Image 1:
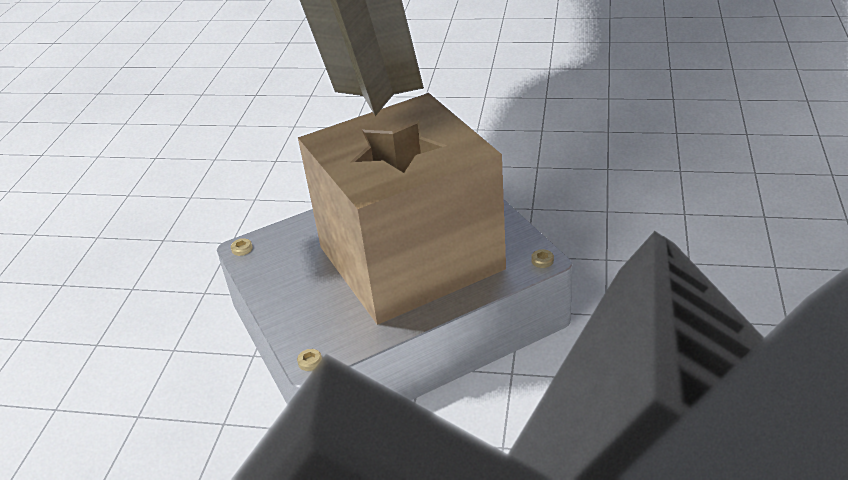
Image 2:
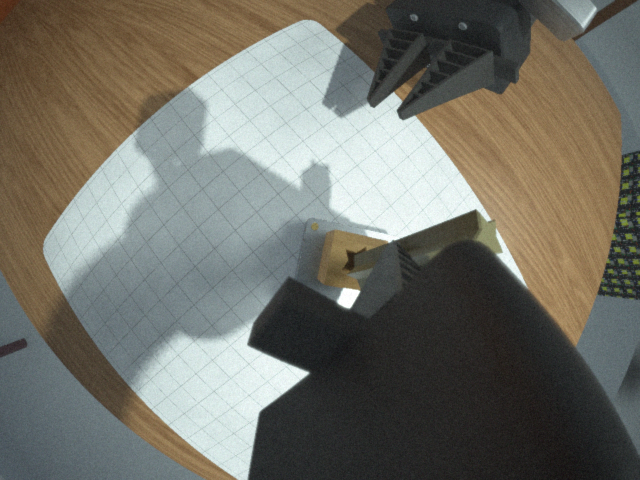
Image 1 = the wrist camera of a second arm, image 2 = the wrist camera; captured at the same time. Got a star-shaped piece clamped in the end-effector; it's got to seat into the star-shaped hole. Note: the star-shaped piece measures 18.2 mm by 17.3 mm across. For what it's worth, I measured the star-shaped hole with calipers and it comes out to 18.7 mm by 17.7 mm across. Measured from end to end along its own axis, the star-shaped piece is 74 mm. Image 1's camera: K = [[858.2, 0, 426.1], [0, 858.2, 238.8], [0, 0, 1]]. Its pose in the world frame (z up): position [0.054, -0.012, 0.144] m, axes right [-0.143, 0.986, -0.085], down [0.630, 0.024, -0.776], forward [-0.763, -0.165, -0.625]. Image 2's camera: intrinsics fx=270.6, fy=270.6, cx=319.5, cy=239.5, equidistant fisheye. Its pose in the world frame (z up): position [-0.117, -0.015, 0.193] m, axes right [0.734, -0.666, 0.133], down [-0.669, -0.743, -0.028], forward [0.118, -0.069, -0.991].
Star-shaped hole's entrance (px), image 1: [396, 145]
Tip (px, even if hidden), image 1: [381, 81]
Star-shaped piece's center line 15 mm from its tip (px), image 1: [364, 27]
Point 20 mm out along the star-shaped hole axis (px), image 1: [385, 57]
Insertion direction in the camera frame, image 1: [0.09, 0.78, 0.62]
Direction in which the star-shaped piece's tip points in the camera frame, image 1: [0.16, 0.51, 0.84]
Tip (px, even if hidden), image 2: [361, 272]
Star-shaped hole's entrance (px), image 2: [357, 262]
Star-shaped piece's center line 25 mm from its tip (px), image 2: [392, 264]
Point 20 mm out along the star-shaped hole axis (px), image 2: [368, 264]
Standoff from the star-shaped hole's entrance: 12.8 mm
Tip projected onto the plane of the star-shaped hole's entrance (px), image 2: [355, 270]
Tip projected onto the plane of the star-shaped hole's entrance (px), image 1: [388, 135]
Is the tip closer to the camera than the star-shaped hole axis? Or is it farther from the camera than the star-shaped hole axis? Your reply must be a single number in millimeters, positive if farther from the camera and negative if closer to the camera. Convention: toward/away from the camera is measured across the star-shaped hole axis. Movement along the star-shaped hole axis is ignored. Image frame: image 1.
4.2
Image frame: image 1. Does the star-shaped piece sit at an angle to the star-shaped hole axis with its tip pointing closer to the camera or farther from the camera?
Farther
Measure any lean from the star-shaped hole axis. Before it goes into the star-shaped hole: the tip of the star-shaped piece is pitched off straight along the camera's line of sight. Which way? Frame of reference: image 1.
Away from the lens
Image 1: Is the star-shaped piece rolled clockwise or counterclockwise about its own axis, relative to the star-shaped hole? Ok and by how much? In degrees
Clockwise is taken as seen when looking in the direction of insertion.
18° clockwise
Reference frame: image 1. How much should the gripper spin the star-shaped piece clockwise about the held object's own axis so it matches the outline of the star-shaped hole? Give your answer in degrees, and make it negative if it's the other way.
-18
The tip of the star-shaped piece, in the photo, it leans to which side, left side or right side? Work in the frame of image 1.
right
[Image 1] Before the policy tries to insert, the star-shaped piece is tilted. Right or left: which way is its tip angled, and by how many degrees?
Right, 7 degrees
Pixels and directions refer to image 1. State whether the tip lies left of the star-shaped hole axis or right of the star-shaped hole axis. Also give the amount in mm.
1.3 mm left
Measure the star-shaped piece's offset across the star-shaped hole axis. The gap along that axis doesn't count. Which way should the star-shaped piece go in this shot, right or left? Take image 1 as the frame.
It should go right.
